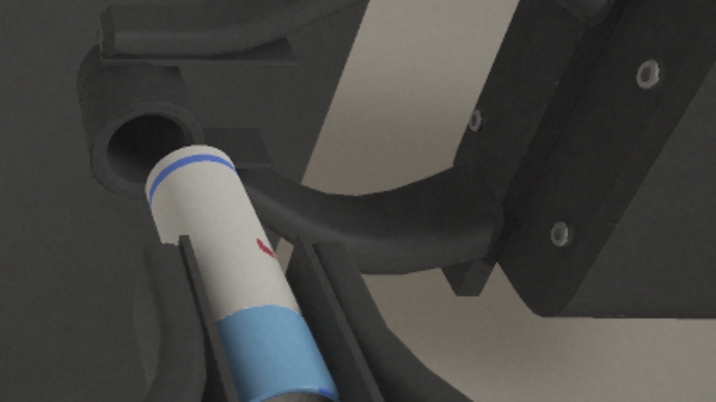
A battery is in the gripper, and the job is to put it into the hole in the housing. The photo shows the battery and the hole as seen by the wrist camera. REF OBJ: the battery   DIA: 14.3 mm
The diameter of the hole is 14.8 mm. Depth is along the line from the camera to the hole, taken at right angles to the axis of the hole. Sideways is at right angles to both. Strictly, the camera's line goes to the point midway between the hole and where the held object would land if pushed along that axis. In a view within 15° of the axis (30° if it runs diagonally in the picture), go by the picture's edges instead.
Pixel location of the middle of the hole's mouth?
(147, 153)
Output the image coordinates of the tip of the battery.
(189, 181)
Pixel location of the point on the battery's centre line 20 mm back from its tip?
(221, 263)
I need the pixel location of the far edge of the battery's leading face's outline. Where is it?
(198, 213)
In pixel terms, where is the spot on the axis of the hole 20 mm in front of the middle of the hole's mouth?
(165, 218)
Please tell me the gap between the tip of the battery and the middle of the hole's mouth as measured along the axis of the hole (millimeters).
21.4
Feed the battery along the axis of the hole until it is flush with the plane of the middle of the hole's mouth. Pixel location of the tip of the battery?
(167, 113)
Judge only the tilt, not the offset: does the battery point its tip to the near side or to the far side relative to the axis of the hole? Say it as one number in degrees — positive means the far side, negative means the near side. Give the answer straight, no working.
-3
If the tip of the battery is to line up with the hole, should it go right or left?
Left
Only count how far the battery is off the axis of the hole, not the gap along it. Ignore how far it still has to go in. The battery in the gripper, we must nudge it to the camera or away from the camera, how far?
Away from the camera, 6.8 mm.
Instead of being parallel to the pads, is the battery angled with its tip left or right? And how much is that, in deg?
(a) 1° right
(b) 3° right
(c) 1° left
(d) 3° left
d
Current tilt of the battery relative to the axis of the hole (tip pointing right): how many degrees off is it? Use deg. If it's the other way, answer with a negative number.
-2
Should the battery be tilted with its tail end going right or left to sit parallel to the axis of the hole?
Left
